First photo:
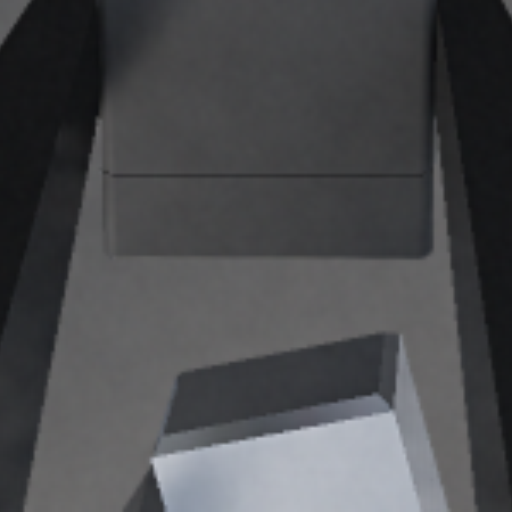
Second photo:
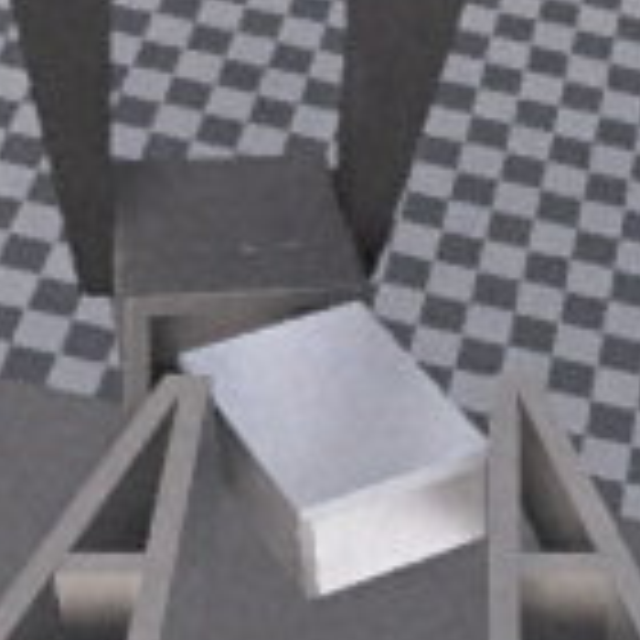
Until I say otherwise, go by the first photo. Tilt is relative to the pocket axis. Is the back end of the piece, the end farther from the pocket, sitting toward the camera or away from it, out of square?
Toward the camera
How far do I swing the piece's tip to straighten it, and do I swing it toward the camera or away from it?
8.3°, toward the camera
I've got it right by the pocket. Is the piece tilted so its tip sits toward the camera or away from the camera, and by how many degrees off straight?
Tip away from the camera, 8.3°
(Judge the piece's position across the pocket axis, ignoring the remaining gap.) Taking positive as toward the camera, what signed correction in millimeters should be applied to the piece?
-8 mm
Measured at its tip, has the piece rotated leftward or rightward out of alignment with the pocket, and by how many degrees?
Leftward, 14.6°
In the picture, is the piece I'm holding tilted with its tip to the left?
Yes
